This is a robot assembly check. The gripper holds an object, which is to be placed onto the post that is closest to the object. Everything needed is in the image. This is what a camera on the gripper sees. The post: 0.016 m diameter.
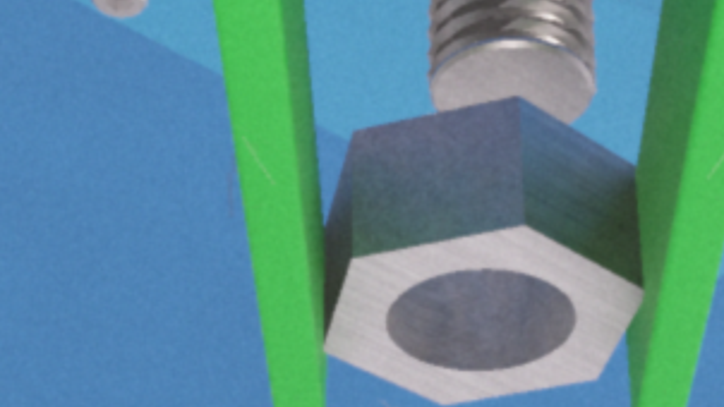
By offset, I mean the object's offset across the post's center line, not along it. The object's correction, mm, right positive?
3 mm
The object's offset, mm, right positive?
-3 mm
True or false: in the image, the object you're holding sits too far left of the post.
True
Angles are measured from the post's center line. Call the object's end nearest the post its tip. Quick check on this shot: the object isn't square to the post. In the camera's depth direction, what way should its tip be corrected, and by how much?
Toward the camera, 3°
